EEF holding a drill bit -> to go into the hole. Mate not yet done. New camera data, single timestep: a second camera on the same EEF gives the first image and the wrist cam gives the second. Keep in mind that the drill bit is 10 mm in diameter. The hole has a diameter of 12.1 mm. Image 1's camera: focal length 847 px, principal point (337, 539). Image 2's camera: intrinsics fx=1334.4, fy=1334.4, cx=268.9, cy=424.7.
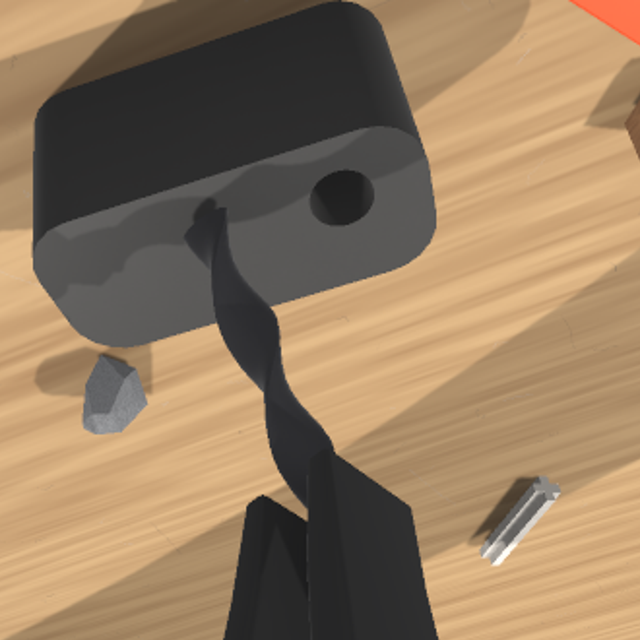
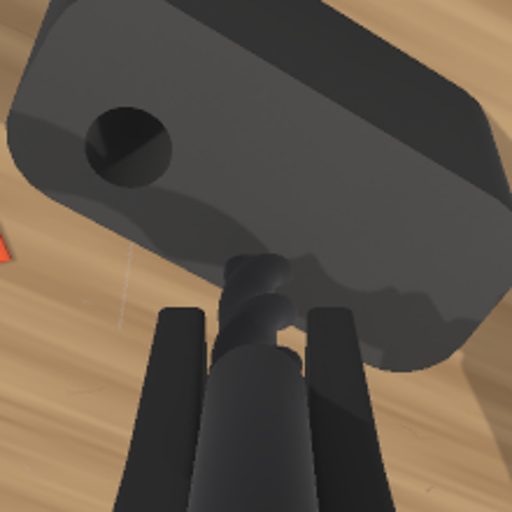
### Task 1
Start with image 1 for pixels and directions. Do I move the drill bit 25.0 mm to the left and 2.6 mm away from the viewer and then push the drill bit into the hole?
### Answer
No. That move goes the wrong way. Tilt the drill bit's back end 12 deg to the left and 15 deg toward the viewer, pivoting on its leading end. Move the drill bit 25.0 mm to the right and 2.6 mm away from the viewer. Then push it straight in.
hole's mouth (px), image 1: (342, 199)
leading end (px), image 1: (205, 224)
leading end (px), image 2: (258, 271)
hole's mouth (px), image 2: (128, 148)
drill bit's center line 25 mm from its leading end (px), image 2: (257, 310)
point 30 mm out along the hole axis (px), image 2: (107, 257)
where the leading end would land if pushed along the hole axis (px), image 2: (258, 261)
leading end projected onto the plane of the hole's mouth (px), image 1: (203, 214)
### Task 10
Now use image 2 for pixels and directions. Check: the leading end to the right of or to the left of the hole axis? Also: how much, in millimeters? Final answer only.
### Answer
right, 19.7 mm
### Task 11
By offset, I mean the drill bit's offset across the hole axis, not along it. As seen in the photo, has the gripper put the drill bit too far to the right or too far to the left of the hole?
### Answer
It has put it too far to the right.
